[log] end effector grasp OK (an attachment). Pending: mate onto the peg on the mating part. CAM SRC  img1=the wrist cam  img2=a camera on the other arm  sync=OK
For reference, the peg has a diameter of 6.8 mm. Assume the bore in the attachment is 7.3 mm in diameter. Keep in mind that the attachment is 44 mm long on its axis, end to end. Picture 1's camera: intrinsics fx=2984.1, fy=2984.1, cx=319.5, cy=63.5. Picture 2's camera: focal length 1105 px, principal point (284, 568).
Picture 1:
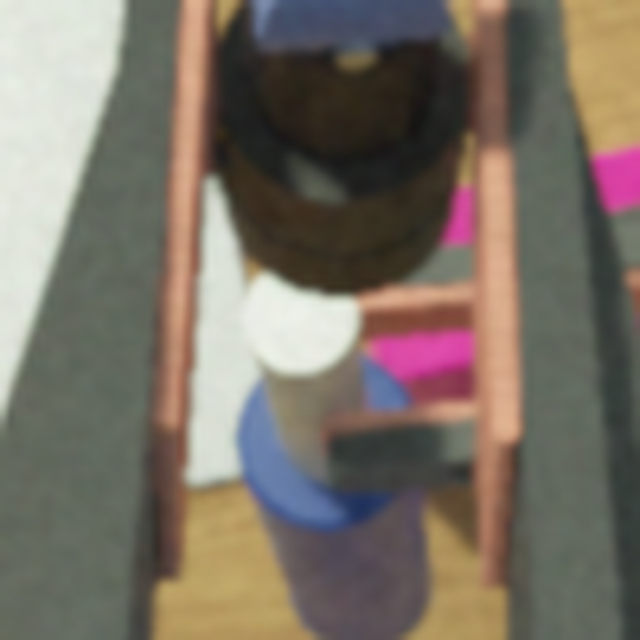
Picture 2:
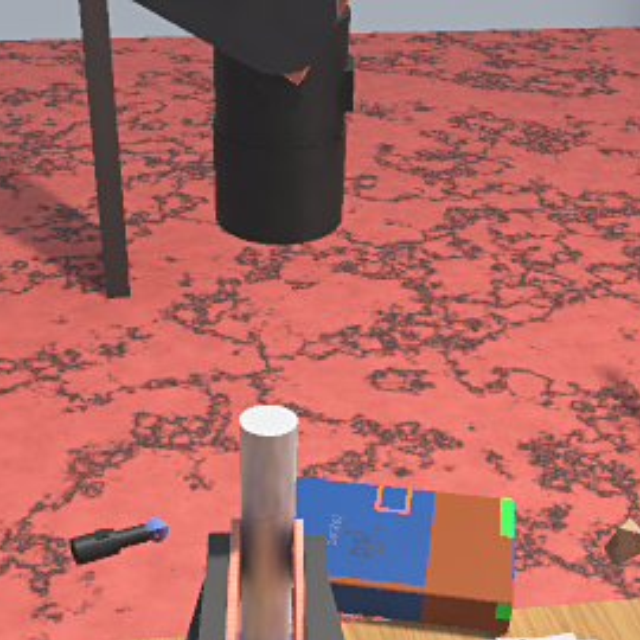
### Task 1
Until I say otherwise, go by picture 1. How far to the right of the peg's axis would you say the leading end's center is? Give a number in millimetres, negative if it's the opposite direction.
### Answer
3.5
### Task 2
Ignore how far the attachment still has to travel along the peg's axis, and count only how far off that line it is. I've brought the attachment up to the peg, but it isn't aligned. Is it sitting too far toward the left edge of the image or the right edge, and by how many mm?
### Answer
The right edge, 3.5 mm
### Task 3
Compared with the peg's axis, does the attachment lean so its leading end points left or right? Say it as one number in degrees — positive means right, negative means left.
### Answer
-2.6
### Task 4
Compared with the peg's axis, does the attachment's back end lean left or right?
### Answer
right
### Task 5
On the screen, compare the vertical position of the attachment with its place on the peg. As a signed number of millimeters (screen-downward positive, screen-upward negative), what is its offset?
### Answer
-1.0 mm
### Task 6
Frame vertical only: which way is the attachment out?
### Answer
Toward the top
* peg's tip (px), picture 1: (299, 316)
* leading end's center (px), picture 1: (339, 185)
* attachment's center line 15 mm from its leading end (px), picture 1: (341, 102)
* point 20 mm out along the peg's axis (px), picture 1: (280, 233)
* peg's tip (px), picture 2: (268, 420)
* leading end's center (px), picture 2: (278, 218)
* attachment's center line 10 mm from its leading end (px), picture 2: (280, 116)
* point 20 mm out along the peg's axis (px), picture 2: (271, 257)
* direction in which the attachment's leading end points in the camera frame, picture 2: [-0.01, 0.74, 0.67]
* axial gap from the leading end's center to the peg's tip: 25.7 mm
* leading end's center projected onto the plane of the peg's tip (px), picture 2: (274, 436)
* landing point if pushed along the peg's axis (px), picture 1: (356, 299)
